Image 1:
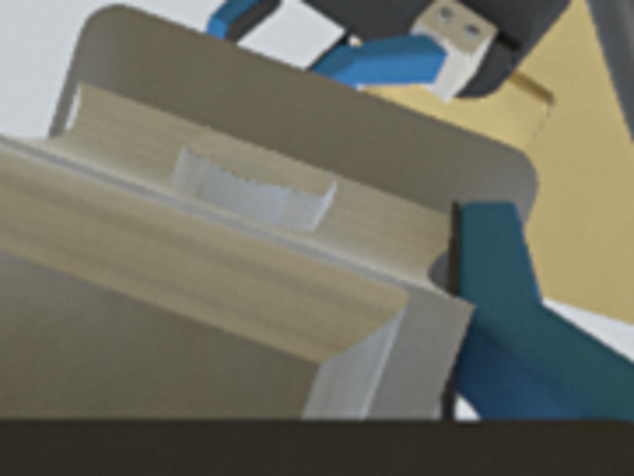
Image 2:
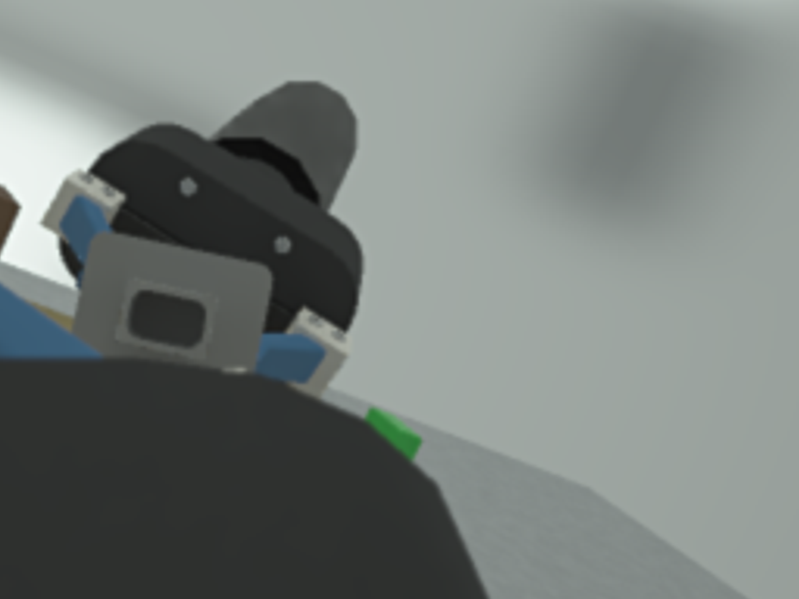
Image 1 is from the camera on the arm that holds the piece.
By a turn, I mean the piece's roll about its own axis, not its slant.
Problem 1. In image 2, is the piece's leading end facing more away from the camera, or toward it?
Toward
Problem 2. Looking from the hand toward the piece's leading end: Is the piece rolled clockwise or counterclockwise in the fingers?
Clockwise
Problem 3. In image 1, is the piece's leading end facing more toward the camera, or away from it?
Away
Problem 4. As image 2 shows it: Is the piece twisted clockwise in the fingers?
No
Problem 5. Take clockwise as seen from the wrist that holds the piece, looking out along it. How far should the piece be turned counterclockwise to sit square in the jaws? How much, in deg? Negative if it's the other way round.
20
